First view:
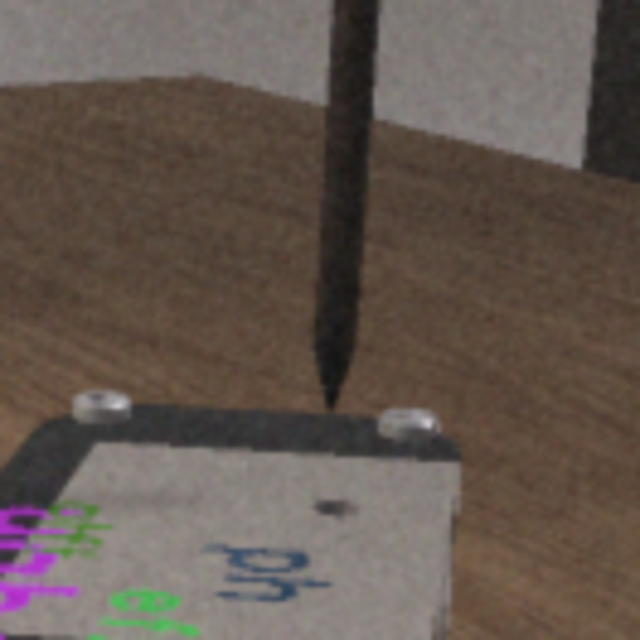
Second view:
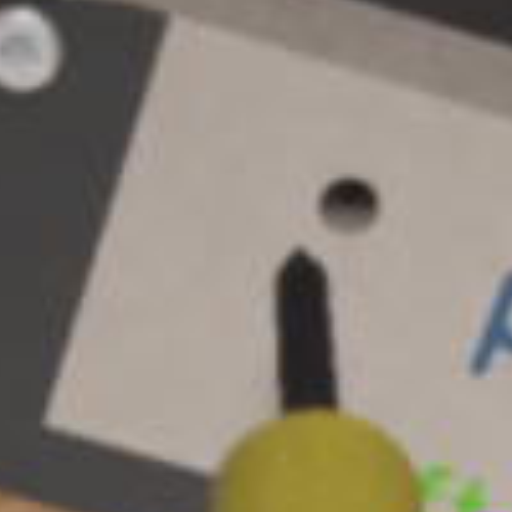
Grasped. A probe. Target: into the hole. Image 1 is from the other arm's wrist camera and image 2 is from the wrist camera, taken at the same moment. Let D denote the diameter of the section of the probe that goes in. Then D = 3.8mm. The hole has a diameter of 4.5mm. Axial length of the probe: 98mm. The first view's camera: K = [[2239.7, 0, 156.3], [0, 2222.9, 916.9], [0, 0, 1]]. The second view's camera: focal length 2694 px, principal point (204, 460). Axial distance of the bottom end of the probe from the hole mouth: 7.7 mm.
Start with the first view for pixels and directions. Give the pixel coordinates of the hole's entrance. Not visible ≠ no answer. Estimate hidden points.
(336, 508)
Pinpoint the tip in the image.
(330, 411)
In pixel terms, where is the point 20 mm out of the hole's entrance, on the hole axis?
(349, 277)
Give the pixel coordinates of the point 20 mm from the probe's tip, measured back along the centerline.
(345, 177)
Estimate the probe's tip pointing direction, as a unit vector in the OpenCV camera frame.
[-0.02, 0.86, 0.50]
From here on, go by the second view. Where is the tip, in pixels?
(298, 249)
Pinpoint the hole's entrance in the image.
(349, 206)
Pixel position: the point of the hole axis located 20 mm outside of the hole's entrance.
(347, 319)
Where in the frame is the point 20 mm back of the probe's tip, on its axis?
(306, 370)
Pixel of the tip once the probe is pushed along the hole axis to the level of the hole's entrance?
(301, 208)
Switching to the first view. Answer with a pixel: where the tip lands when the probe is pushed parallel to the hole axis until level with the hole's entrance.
(326, 496)
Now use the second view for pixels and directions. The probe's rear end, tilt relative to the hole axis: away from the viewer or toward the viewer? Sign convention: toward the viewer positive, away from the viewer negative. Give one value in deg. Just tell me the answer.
0
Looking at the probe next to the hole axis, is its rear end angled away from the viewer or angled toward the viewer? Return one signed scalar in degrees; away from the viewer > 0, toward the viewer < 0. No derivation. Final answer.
0
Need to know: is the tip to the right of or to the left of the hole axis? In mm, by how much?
3.5 mm left
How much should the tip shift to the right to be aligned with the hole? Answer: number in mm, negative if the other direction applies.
+3.5
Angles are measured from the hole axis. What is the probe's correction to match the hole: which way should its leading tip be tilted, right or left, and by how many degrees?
Right, 3 degrees
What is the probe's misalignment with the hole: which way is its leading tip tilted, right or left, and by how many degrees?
Left, 3 degrees
